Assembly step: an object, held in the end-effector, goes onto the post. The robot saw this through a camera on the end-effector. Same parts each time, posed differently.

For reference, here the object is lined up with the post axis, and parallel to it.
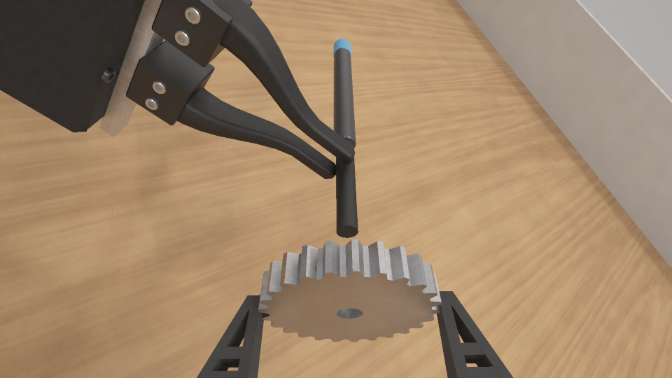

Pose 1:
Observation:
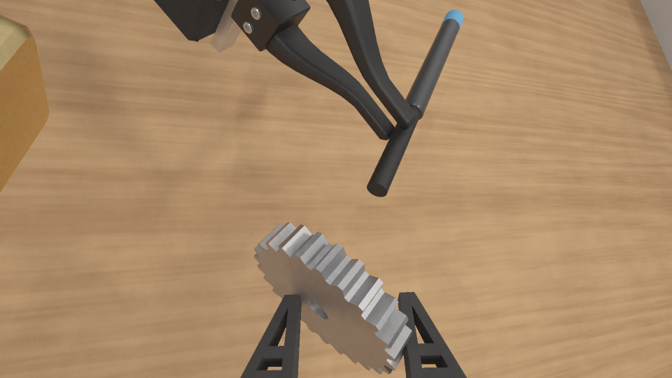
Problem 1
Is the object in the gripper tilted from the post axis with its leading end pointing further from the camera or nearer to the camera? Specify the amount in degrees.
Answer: further, 1.4 deg
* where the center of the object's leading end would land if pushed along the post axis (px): (375, 198)

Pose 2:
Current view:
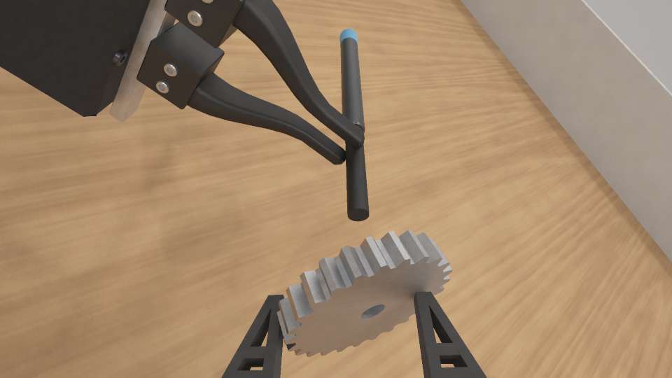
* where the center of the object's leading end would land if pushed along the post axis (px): (357, 221)

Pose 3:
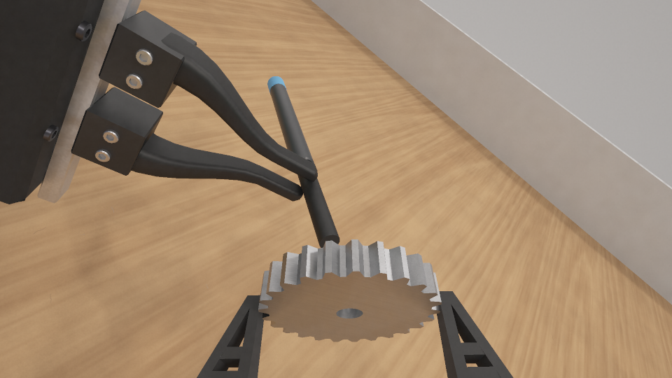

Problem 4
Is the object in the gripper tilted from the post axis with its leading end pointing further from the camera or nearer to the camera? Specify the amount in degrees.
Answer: nearer, 4.1 deg
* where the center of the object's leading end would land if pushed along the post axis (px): (331, 237)

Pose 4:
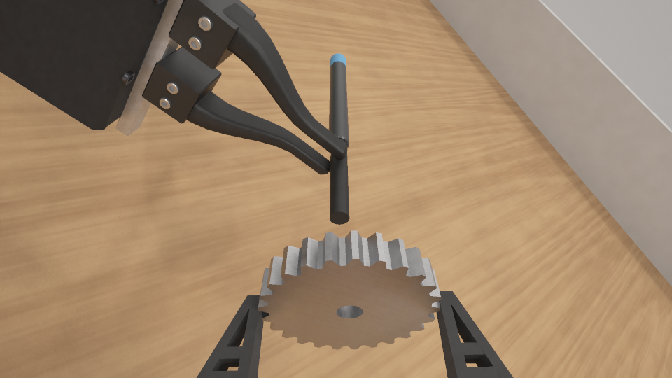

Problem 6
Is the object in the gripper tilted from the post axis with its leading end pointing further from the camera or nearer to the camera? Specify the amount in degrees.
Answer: further, 2.6 deg
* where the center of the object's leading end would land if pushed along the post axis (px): (346, 211)

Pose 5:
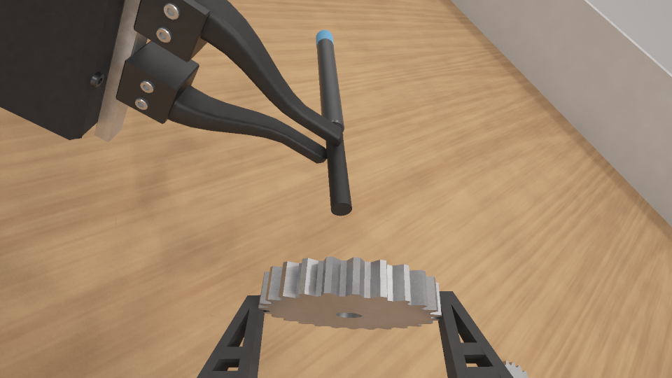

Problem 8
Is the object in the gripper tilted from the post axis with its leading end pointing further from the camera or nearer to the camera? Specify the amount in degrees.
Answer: nearer, 10.3 deg
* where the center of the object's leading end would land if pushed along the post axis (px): (342, 212)

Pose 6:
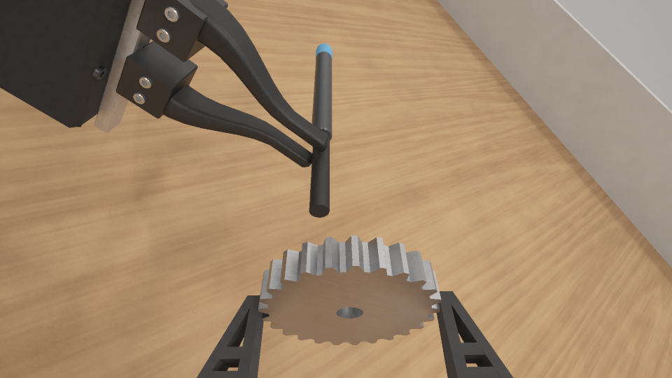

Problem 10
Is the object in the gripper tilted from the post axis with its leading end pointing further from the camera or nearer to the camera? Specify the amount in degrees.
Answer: 0.0 deg
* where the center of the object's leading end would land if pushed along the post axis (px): (345, 209)
